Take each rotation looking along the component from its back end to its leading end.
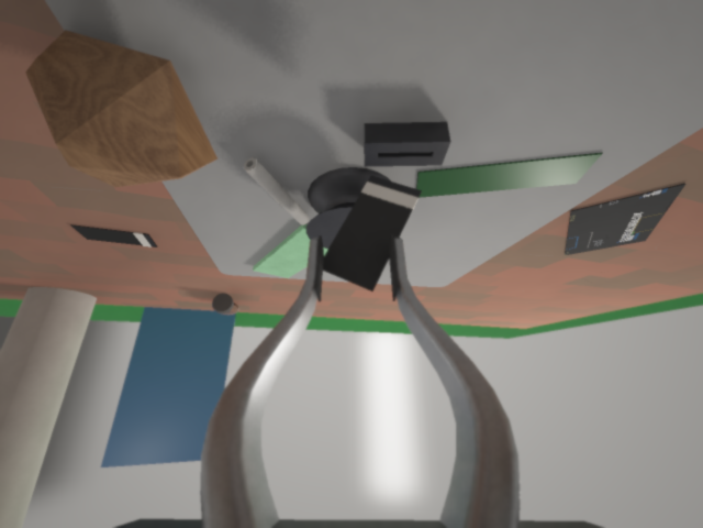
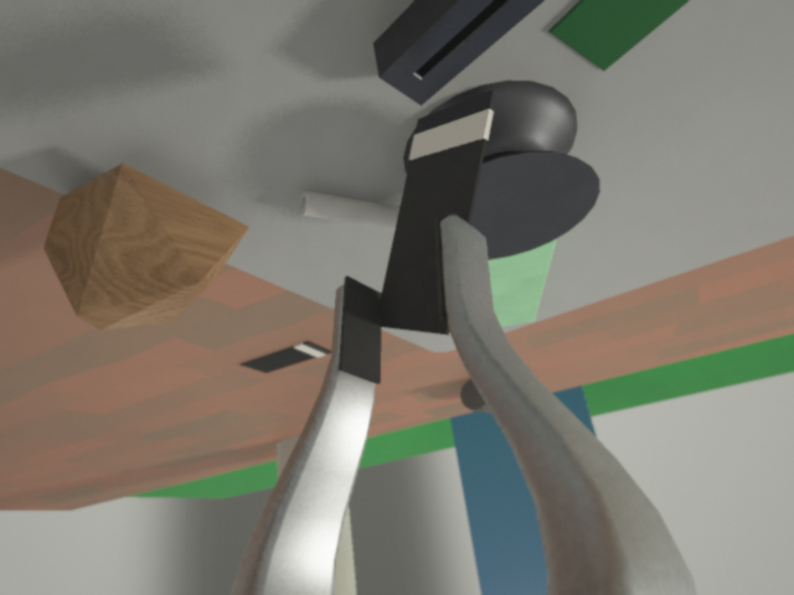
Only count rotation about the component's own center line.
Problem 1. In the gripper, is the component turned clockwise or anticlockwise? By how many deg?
anticlockwise, 5°

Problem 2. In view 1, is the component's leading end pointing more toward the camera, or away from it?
away
